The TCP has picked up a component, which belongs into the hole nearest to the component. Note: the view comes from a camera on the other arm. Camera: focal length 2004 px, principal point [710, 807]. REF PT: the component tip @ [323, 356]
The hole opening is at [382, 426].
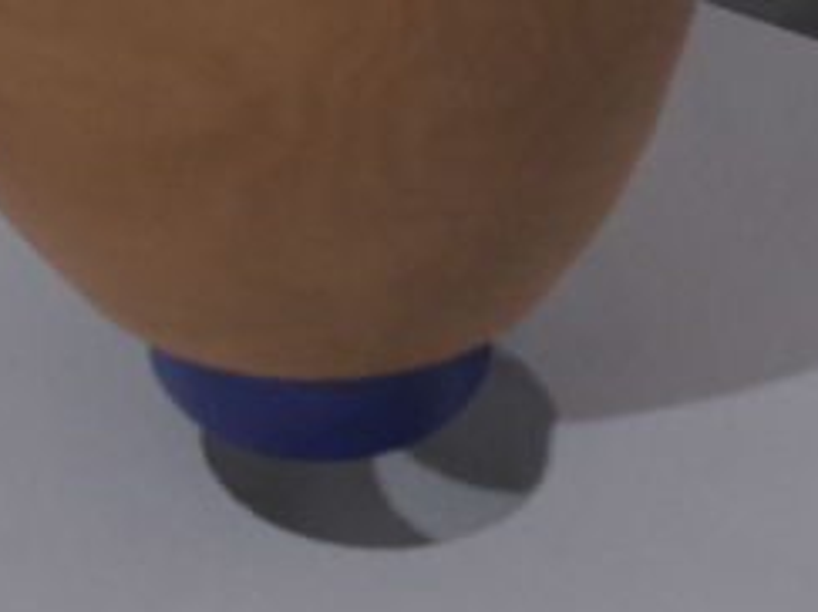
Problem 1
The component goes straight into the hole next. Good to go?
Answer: No. Shift the component 4.7 mm right and 5.0 mm to the near side. Then slide it straight in.
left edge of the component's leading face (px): [160, 357]
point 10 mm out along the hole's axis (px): [380, 329]
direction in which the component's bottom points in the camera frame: [-0.10, 0.63, 0.77]
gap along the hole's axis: 3.3 mm
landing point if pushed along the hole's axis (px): [324, 388]
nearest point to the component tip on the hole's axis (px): [382, 395]
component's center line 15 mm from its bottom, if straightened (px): [314, 202]
